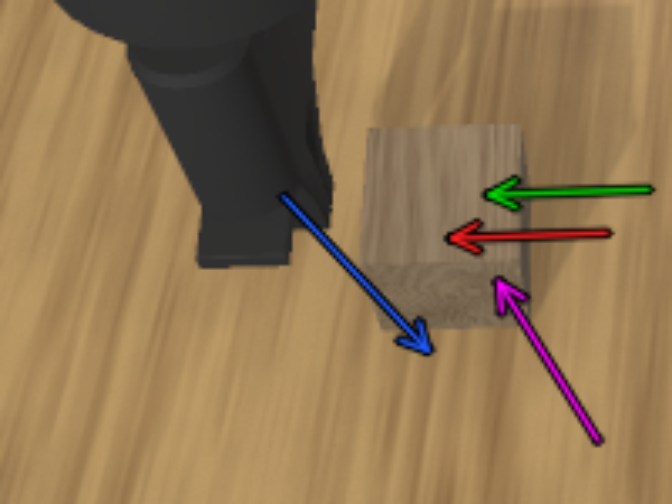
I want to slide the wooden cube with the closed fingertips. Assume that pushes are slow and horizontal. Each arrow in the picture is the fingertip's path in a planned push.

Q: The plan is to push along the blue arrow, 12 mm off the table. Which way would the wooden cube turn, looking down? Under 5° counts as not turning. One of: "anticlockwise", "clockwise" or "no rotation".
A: anticlockwise
